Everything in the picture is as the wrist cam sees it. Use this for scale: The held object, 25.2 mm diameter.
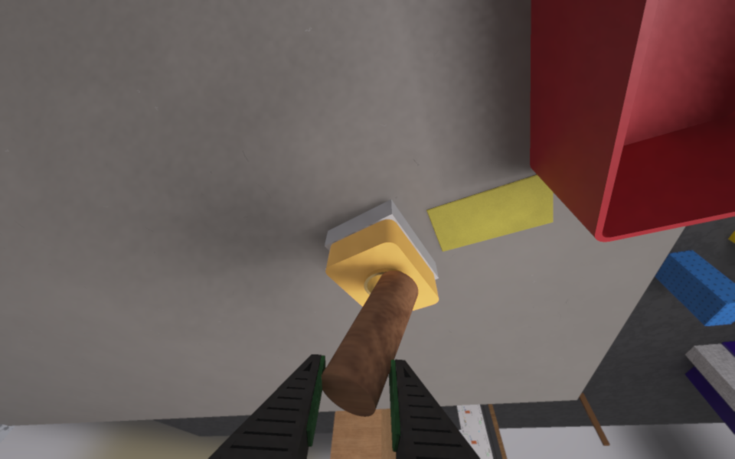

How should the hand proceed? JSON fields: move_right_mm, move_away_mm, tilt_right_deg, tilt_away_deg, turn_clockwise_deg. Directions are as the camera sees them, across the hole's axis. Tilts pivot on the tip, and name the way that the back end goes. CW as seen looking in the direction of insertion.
{"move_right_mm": -7.2, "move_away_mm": 7.3, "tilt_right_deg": 20, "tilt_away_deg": 13, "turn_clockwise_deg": 0}
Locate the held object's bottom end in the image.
(398, 287)
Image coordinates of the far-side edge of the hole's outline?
(387, 298)
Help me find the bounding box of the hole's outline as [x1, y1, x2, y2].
[367, 274, 406, 298]
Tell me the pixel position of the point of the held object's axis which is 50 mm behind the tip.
(365, 356)
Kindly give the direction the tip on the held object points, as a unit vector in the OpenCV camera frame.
[0.40, -0.45, 0.80]
